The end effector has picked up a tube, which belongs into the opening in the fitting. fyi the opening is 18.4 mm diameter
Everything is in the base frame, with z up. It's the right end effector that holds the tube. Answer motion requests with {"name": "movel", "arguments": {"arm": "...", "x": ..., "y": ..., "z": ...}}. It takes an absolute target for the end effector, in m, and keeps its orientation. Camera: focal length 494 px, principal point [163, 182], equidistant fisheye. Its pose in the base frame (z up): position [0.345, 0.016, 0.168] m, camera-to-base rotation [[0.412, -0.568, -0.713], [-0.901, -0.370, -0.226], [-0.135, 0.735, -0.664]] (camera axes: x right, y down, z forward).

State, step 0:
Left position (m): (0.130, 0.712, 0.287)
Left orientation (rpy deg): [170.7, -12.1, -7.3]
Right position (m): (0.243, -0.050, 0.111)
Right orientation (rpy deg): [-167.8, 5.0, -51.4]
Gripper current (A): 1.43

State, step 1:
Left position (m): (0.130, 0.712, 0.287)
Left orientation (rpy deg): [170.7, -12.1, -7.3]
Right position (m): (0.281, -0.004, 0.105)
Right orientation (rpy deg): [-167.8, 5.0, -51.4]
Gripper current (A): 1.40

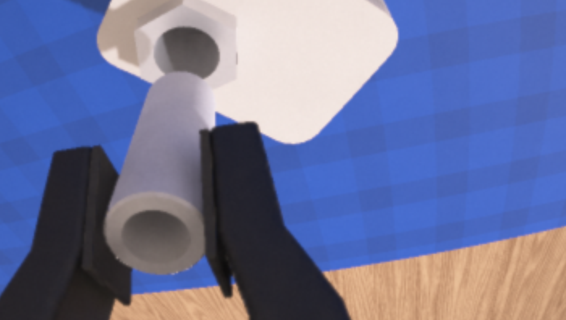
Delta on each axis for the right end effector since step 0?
(0.038, 0.046, -0.006)
